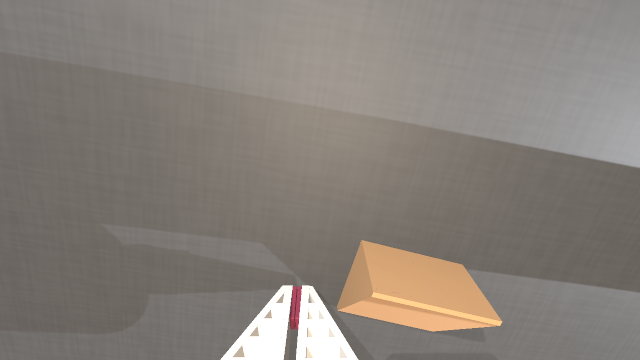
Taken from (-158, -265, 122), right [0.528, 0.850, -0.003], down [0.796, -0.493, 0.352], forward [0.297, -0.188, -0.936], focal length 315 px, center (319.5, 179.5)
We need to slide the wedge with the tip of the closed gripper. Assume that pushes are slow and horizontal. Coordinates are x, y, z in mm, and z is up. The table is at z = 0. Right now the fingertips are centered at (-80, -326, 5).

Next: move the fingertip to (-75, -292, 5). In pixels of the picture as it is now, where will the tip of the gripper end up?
(367, 265)

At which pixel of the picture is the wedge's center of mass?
(408, 294)

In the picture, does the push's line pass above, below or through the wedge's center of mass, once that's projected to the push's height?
Above it

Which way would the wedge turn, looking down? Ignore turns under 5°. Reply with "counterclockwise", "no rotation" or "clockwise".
clockwise

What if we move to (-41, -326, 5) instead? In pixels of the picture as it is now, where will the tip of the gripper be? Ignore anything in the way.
(340, 345)
